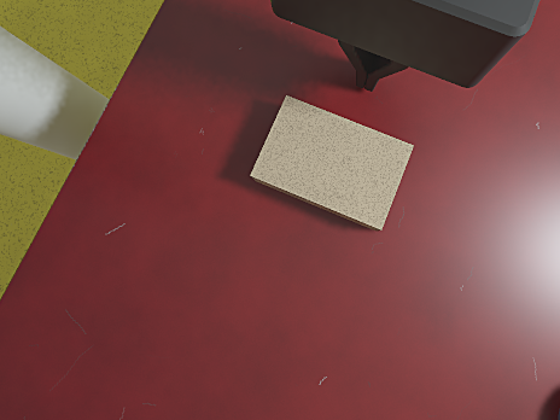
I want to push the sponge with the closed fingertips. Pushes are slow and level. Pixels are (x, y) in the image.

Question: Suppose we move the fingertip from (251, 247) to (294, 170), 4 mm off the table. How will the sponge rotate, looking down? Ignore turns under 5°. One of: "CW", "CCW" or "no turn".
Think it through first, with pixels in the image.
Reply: In the image, it goes mostly up.
The center of mass is at (332, 164).
The push's line passes left of the center of mass.
Pushing up, left of the center of mass, turns it clockwise.
Answer: CW
